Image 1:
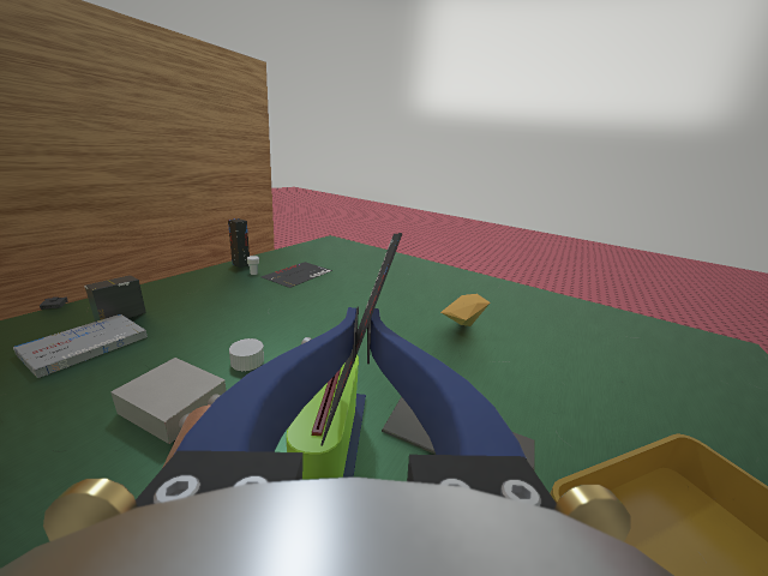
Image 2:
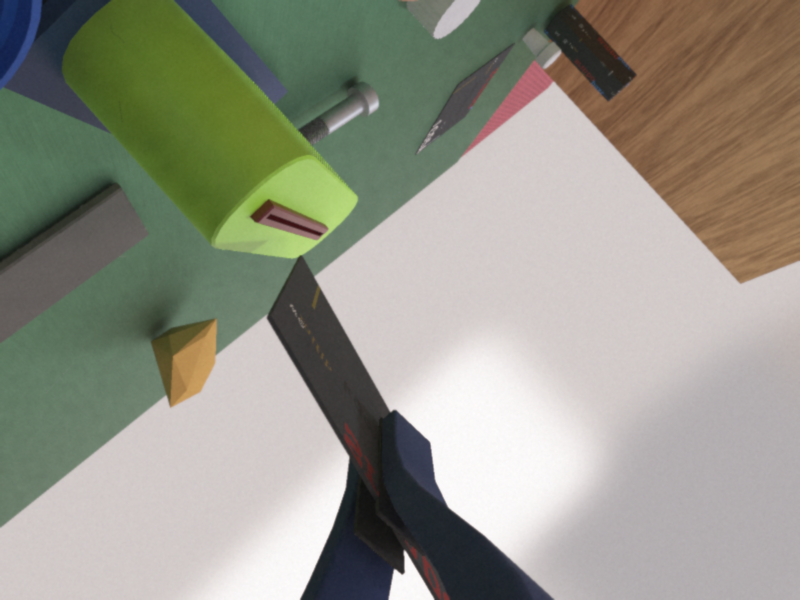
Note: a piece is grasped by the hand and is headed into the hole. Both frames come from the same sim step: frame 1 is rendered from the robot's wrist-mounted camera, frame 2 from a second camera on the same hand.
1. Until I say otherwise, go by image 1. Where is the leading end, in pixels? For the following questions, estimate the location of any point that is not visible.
(331, 409)

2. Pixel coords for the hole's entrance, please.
(329, 390)

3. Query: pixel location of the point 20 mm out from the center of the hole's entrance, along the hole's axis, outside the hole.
(330, 360)

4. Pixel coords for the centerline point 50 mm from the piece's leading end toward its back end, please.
(368, 310)

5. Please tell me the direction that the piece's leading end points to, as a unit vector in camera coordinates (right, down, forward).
[-0.35, 0.93, 0.14]

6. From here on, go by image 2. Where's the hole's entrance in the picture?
(299, 227)

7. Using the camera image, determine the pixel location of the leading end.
(287, 279)

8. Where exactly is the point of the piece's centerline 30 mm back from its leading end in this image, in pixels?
(358, 402)

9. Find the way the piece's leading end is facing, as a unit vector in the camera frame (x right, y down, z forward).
[-0.46, -0.86, -0.24]

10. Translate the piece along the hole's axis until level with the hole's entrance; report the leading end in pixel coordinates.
(249, 237)

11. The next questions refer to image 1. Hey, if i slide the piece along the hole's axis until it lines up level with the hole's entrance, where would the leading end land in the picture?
(330, 427)

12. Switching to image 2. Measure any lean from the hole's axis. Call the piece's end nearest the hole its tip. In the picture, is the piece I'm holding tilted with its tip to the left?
No

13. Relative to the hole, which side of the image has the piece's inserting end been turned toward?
Right

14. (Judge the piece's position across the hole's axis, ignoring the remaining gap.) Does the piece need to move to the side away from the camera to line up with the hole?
Yes

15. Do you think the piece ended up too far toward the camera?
Yes

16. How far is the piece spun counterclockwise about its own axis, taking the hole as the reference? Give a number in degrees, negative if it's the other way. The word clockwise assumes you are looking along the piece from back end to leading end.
+1

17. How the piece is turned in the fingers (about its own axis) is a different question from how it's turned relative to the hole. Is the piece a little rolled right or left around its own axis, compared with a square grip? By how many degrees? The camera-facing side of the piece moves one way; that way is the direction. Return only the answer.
right, 2 deg

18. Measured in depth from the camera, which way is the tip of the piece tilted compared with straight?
Toward the camera

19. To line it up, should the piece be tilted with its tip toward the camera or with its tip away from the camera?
Tilt it 17° with its tip away from the camera.
